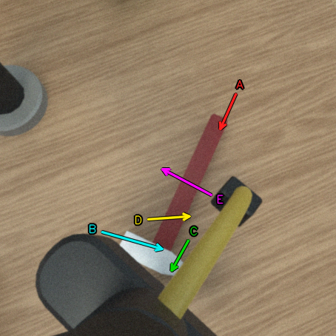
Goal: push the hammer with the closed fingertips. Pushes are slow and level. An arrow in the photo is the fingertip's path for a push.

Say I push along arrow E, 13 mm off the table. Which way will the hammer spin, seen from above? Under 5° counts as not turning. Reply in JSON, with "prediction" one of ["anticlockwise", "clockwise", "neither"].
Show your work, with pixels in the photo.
The push goes from (211, 194) to (162, 169).
In the photo, it goes mostly left.
The center of mass is at (158, 247).
The push's line passes above the center of mass.
Pushing left, above the center of mass, turns it counterclockwise.
Answer: {"prediction": "anticlockwise"}
